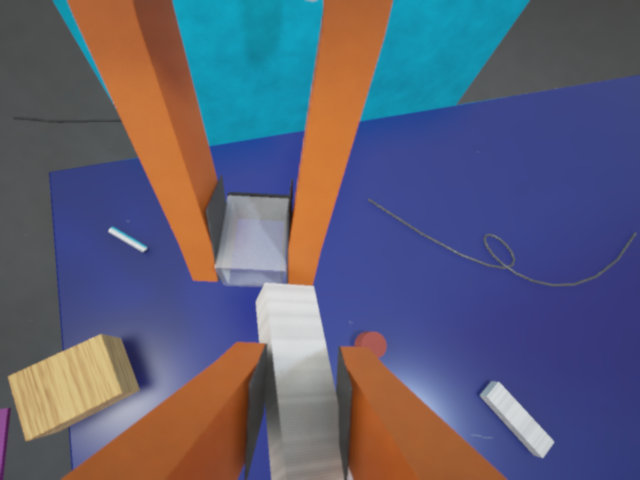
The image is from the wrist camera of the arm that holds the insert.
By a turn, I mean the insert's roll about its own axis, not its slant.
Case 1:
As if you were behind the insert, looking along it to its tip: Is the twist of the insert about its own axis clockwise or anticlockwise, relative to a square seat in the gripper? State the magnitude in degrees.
clockwise, 19°

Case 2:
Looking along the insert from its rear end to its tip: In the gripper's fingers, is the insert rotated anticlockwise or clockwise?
clockwise

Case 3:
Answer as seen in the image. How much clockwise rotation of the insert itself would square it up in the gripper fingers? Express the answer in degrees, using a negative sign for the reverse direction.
-19

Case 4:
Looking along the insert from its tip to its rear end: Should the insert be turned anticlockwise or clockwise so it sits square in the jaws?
clockwise
